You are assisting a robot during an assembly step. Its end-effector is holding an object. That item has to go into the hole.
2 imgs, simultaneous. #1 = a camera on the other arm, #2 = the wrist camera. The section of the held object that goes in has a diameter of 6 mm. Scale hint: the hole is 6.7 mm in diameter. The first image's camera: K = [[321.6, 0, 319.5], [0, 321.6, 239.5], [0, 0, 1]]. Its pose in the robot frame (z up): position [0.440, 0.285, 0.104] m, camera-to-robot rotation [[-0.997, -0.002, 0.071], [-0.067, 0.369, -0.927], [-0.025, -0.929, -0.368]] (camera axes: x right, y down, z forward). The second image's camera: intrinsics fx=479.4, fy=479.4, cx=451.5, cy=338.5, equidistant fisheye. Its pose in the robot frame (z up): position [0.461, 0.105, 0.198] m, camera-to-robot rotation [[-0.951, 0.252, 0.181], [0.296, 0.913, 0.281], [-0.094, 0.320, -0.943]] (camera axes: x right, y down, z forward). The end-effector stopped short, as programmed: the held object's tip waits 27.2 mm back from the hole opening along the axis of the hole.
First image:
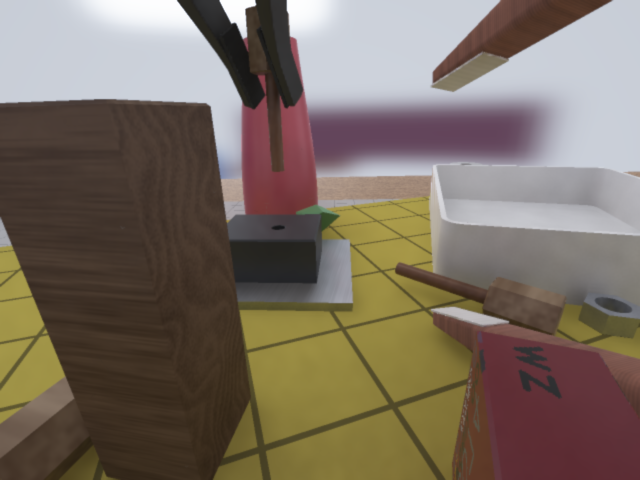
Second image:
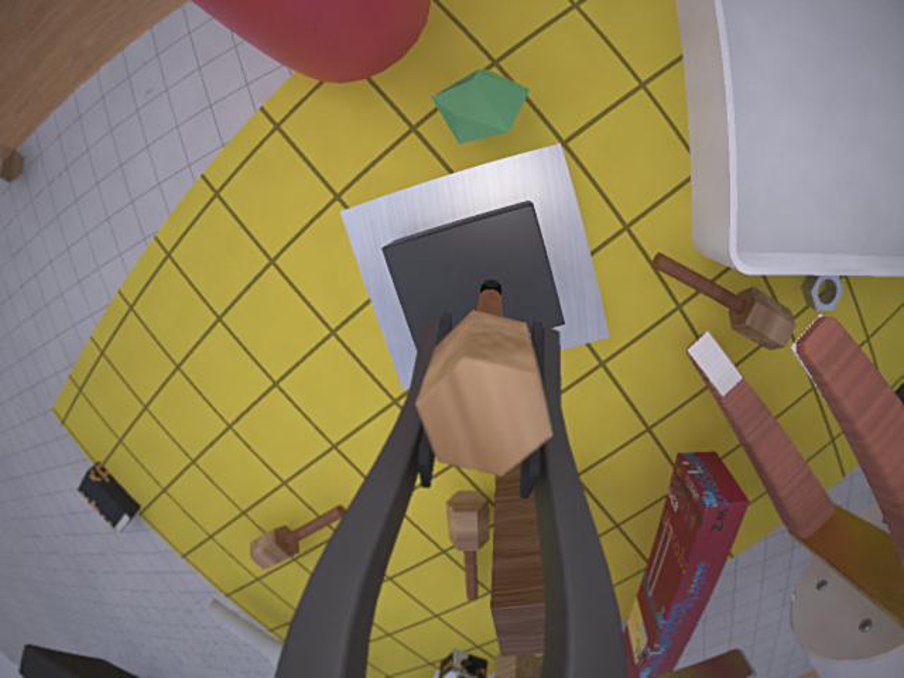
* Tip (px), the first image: [278, 170]
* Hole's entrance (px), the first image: [278, 227]
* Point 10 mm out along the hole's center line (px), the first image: [276, 207]
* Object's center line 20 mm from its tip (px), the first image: [275, 126]
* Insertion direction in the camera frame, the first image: [0.02, 0.93, 0.37]
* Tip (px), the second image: [490, 300]
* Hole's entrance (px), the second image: [491, 290]
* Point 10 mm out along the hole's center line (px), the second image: [490, 298]
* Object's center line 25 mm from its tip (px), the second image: [489, 330]
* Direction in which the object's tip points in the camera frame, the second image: [0.09, -0.32, 0.94]
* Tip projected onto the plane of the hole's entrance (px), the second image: [491, 279]
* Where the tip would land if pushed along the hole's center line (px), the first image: [281, 225]
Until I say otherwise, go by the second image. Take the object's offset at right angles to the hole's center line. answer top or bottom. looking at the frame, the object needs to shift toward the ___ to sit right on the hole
bottom
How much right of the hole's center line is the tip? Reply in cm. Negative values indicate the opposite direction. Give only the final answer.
+0.01
